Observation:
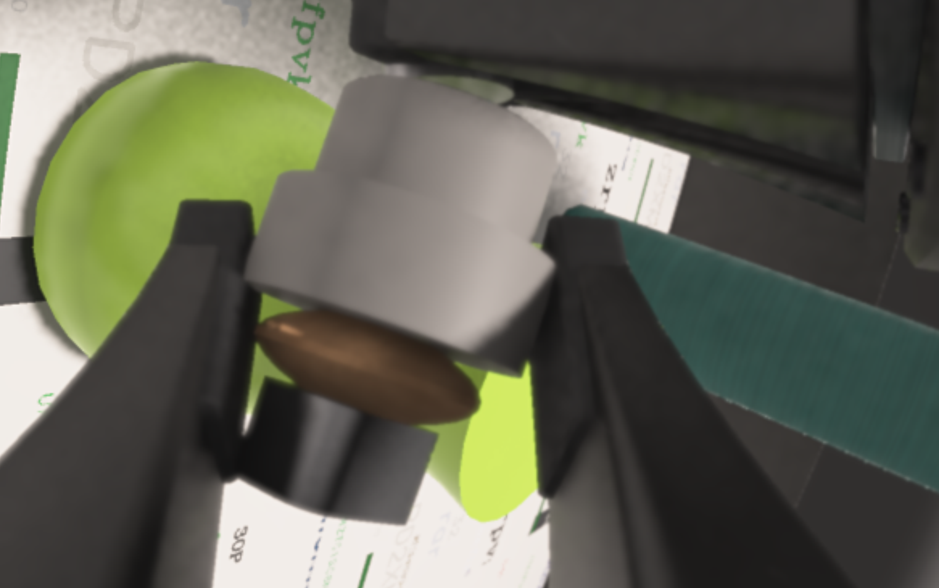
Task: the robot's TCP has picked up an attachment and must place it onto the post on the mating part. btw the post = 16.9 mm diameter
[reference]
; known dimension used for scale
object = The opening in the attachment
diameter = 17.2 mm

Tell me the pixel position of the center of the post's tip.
(447, 92)
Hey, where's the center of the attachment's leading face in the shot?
(449, 126)
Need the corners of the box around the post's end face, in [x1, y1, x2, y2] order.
[381, 76, 512, 106]
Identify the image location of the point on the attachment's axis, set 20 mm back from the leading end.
(398, 279)
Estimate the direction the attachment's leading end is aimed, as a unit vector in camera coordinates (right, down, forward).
[0.33, -0.94, 0.00]
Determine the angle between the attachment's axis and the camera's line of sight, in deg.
72 degrees
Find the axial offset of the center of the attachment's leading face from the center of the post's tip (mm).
5.3 mm
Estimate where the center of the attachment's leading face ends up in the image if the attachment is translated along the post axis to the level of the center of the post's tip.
(450, 84)
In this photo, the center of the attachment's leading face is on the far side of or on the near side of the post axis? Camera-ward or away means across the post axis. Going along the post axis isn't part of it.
near side
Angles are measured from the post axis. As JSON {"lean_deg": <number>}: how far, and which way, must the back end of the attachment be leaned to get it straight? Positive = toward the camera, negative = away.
{"lean_deg": -8}
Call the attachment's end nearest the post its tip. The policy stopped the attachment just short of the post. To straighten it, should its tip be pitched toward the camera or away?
Its tip should be pitched toward the camera.
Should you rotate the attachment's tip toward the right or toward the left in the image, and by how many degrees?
Toward the left, 16°
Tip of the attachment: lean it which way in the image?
Left
